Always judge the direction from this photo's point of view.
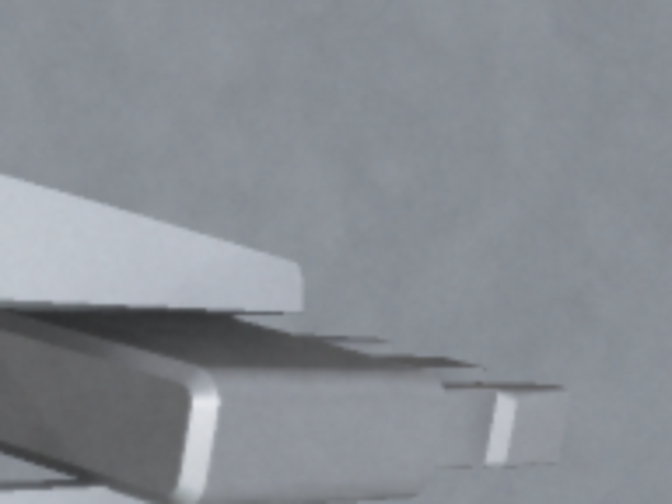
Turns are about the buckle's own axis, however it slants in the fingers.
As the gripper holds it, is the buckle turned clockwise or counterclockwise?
Clockwise

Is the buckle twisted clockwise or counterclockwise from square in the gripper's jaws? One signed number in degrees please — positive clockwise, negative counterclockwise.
+12.6
